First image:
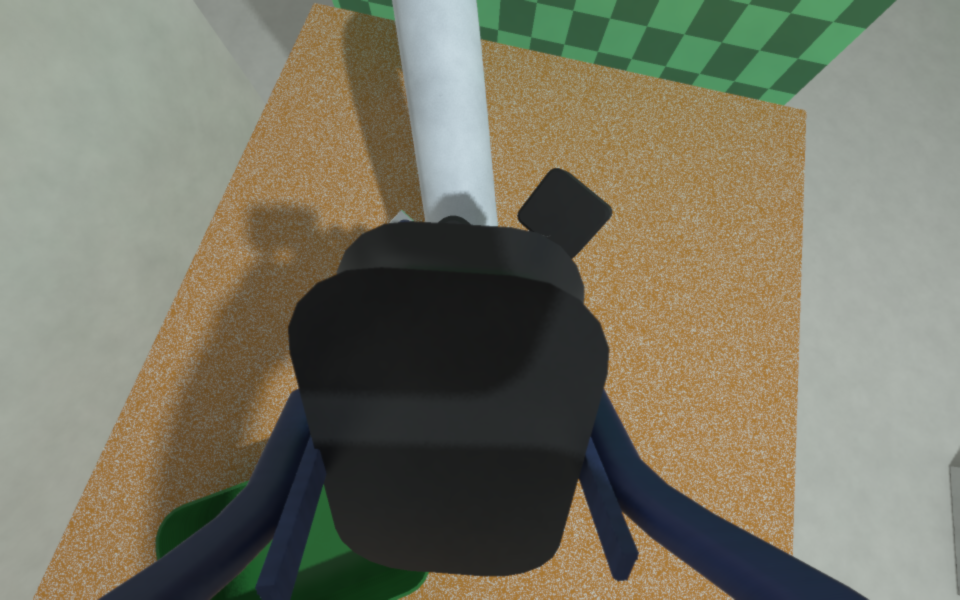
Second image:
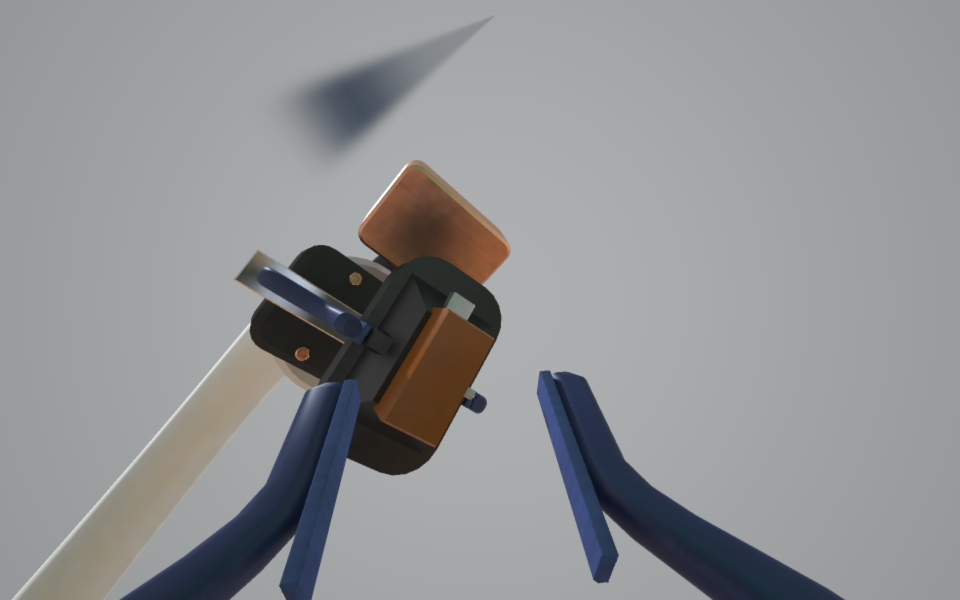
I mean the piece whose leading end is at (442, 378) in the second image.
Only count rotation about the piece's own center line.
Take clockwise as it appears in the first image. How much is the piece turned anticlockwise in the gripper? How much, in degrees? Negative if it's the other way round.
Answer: -2
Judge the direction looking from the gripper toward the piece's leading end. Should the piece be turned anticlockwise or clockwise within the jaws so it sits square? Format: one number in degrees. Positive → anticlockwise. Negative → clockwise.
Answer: 2
